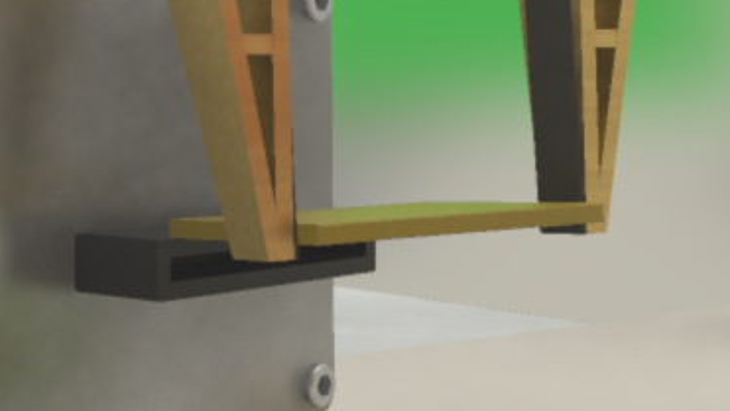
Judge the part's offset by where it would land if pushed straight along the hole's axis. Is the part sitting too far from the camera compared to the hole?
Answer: No
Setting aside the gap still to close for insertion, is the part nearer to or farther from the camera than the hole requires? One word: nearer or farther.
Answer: nearer
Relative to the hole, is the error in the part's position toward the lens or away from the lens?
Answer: Toward the lens
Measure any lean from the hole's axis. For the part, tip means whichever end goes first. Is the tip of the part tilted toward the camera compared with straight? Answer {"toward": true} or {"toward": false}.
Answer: {"toward": false}
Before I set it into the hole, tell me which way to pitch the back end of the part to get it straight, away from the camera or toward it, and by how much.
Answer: Away from the camera by 19°
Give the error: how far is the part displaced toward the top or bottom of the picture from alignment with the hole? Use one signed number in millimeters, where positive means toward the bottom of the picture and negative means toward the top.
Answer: -5 mm
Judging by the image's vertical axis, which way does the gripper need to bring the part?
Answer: Down
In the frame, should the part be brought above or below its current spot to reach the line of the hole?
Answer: Below
